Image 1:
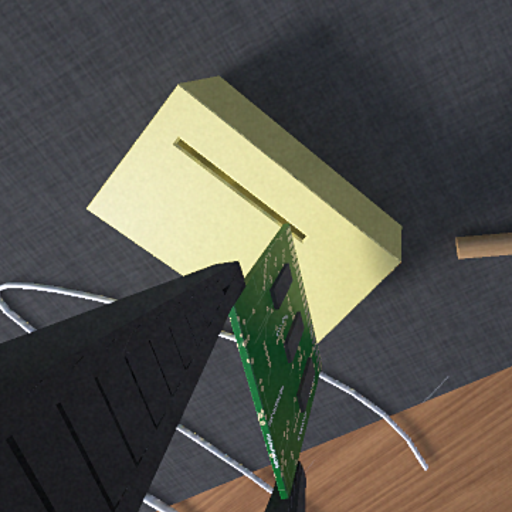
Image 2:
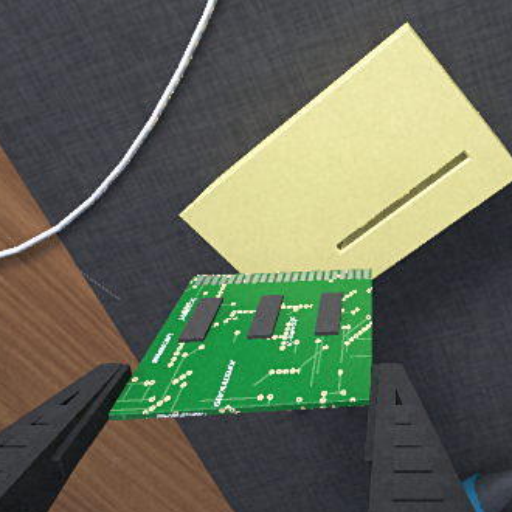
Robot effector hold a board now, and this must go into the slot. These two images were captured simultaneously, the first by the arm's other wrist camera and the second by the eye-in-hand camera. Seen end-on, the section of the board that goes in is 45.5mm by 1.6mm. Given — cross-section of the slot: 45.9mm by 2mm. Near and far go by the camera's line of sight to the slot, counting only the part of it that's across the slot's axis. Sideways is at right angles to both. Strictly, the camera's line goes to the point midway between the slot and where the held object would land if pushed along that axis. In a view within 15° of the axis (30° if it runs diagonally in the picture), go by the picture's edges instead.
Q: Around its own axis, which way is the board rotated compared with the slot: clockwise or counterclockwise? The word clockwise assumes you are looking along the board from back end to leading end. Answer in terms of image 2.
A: clockwise
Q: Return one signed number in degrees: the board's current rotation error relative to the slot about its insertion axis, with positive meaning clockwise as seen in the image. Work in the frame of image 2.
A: 39
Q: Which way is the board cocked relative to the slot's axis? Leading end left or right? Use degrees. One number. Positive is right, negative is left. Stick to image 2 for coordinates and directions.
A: -4
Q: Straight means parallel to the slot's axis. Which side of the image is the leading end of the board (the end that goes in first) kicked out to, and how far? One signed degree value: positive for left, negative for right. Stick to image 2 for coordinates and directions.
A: 4°
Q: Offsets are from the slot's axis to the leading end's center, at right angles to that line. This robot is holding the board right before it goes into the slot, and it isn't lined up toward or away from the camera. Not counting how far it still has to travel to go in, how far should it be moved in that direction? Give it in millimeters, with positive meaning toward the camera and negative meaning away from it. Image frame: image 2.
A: +21.3 mm
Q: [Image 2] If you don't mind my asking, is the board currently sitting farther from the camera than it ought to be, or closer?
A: farther
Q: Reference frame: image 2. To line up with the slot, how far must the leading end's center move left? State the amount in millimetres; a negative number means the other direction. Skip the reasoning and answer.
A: -25.6
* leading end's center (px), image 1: (303, 296)
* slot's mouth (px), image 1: (243, 192)
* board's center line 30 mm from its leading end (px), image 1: (271, 377)
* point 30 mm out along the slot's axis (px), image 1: (190, 242)
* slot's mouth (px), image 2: (400, 204)
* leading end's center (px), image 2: (284, 274)
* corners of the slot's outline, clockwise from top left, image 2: (335, 247), (464, 153), (468, 158), (340, 252)
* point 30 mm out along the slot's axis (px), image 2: (399, 270)
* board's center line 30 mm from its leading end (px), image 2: (253, 373)
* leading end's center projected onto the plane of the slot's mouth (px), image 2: (295, 249)
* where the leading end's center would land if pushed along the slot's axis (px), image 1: (312, 273)
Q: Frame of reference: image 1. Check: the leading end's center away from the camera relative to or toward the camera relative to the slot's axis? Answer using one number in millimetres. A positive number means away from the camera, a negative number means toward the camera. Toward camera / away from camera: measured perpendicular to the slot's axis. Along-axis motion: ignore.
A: +12.6
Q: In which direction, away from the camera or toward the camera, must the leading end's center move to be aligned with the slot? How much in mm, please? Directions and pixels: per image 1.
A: toward, 12.6 mm
